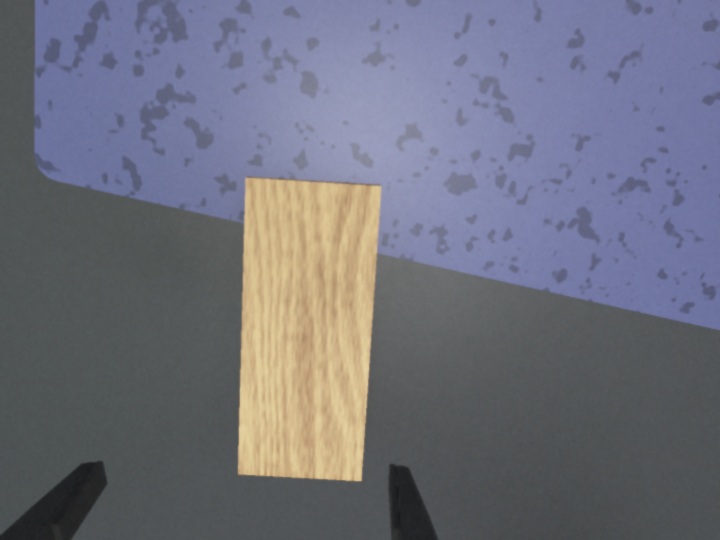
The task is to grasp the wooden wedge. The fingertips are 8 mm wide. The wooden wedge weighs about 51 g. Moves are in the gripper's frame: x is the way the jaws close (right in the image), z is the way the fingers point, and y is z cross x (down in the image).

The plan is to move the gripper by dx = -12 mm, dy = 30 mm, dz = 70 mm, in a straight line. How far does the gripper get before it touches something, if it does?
About 66 mm

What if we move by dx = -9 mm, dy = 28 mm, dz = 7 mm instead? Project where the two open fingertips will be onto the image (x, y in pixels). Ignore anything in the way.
(102, 529) and (354, 532)

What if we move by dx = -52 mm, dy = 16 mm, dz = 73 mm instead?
(74, 373) and (254, 375)
